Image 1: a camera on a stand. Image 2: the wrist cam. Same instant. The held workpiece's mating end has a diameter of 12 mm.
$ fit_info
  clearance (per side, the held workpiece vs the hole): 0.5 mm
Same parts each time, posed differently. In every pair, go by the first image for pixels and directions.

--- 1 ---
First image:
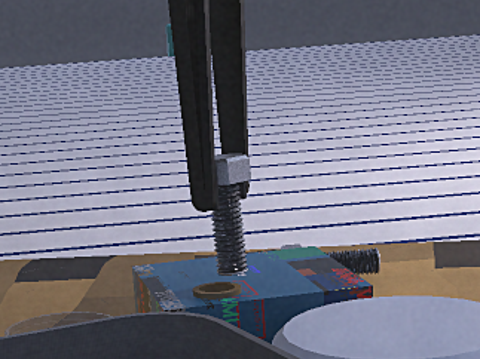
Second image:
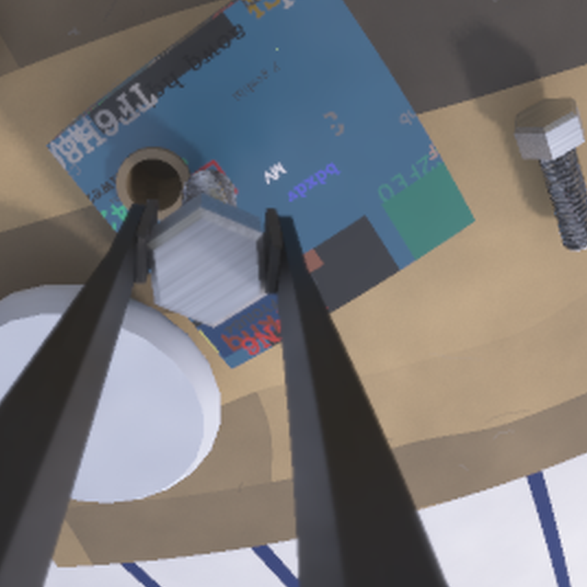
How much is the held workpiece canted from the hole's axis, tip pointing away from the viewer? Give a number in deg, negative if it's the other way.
-3
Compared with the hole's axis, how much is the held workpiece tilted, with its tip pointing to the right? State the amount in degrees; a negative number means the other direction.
2
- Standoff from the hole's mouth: 2.5 mm

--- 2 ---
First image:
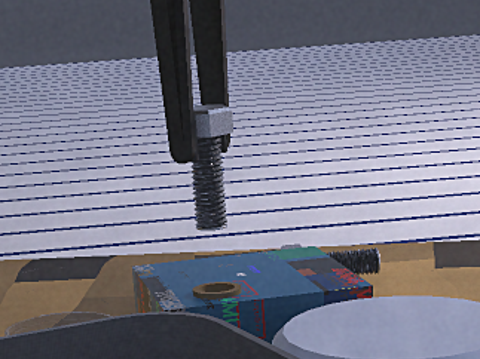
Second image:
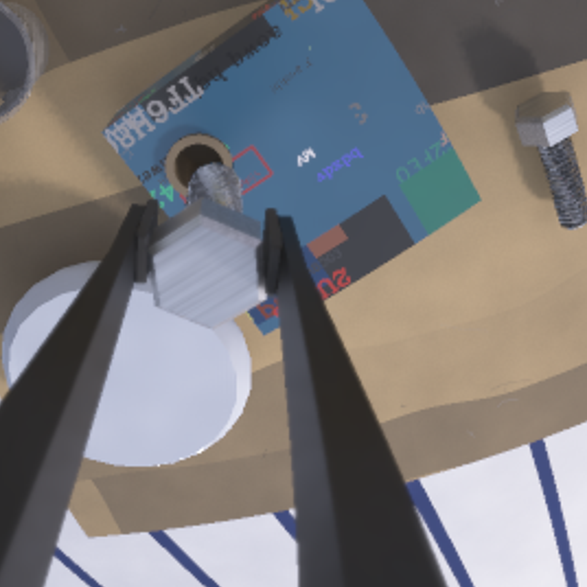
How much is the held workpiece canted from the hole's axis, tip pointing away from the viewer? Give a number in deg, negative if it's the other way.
0
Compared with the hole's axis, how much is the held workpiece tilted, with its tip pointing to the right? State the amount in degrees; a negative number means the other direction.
0
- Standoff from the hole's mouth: 21.2 mm

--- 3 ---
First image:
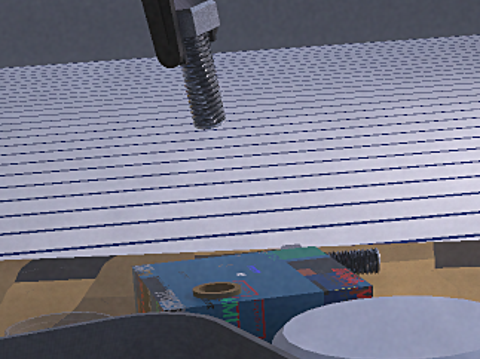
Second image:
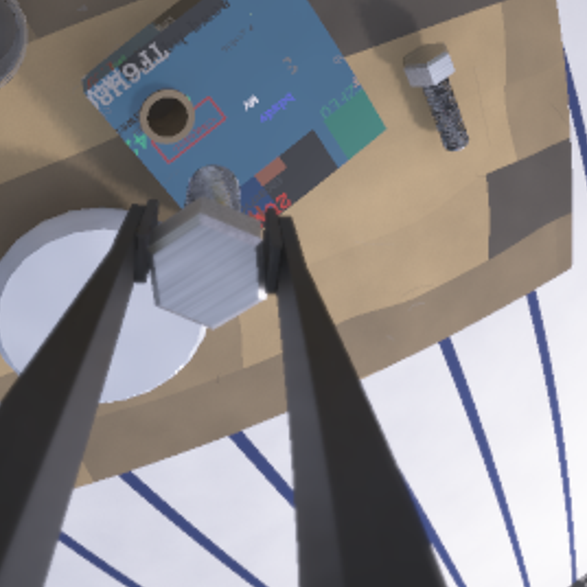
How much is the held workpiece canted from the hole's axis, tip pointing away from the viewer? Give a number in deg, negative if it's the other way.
13
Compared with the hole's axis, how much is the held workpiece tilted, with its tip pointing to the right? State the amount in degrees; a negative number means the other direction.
8
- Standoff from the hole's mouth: 59.3 mm
